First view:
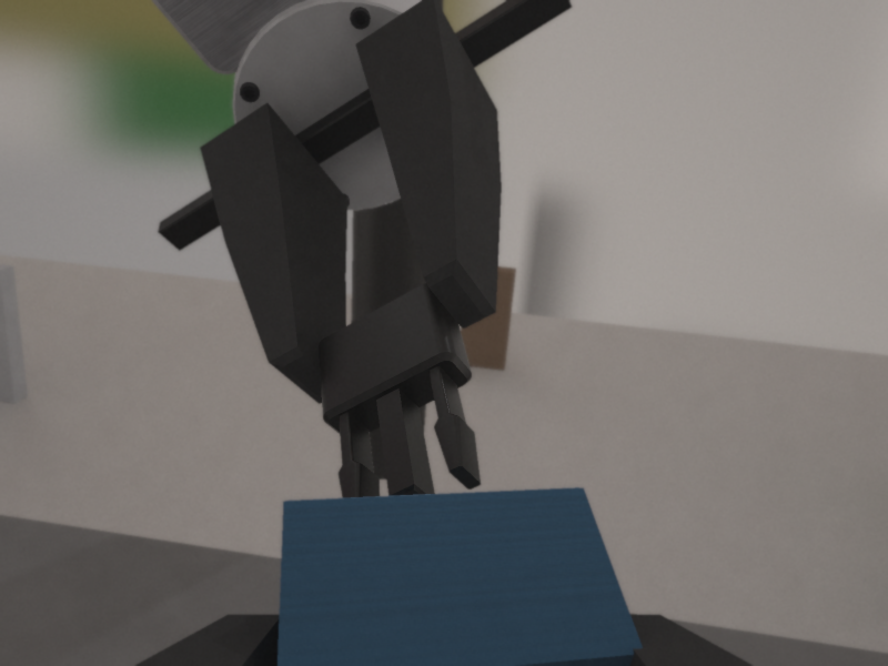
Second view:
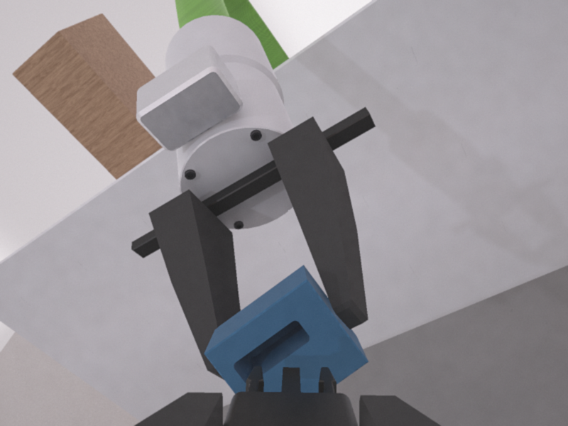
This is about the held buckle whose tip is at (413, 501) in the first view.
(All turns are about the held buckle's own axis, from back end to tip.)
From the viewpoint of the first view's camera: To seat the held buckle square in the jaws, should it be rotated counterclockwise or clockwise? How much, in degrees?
0.0 degrees
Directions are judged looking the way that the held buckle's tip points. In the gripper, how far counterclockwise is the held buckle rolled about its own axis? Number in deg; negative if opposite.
0.0
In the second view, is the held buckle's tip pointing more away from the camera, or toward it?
away
